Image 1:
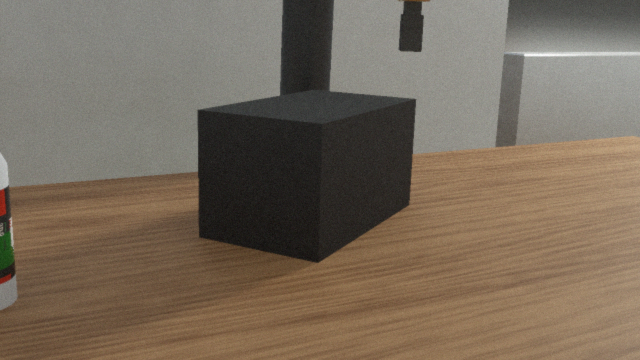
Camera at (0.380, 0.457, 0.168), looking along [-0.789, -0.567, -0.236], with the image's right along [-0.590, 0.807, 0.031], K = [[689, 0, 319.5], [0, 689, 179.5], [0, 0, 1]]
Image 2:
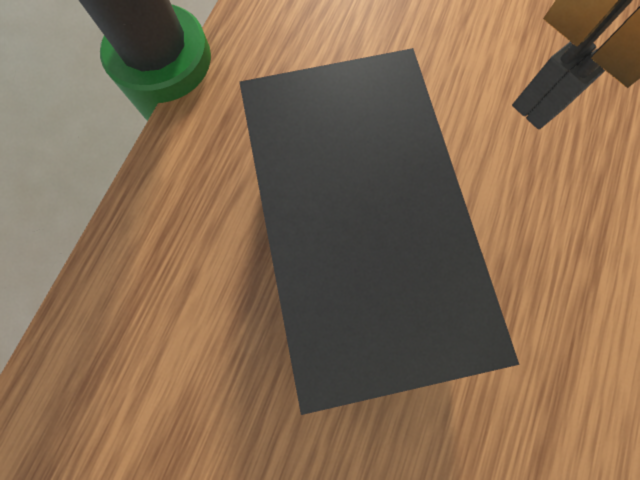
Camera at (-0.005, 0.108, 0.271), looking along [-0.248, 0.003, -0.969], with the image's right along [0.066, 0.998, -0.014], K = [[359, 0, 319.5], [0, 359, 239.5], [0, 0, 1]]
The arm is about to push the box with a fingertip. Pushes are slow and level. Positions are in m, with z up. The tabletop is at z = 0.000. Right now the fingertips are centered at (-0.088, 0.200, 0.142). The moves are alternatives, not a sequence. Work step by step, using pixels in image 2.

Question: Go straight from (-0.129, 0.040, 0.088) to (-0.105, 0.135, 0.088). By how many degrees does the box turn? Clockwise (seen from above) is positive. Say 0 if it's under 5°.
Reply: Center of mass: (356, 233)
Path: (193, 120) to (361, 146)
Looking along the push, its line passes 0.039 m left of the center of mass.
Pushing on the left turns it clockwise.
Answer: 31

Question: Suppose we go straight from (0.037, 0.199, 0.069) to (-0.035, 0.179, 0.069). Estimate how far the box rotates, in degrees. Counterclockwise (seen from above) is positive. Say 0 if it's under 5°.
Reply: Center of mass: (356, 233)
Path: (505, 403) to (447, 269)
Looking along the push, its line passes 0.038 m right of the center of mass.
Pushing on the right turns it counterclockwise.
Answer: 14

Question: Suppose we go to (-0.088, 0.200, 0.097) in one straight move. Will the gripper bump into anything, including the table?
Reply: Path of the gripper's tip: (537, 107) to (488, 158)
Height above the table: 0.142 m to 0.097 m
Nothing is in the way.
Answer: No.

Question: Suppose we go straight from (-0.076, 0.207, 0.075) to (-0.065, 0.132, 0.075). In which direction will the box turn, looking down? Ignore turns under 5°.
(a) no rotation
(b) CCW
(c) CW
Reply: Center of mass: (356, 233)
Path: (487, 194) to (360, 220)
The line of the push goes through the center of mass.
That leaves almost no lever to turn it.
Answer: a

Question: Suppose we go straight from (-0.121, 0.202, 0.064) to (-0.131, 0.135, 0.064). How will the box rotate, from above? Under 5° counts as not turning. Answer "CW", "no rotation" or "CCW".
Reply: Center of mass: (356, 233)
Path: (459, 136) to (353, 129)
Looking along the push, its line passes 0.065 m right of the center of mass.
Pushing on the right turns it counterclockwise.
Answer: CCW
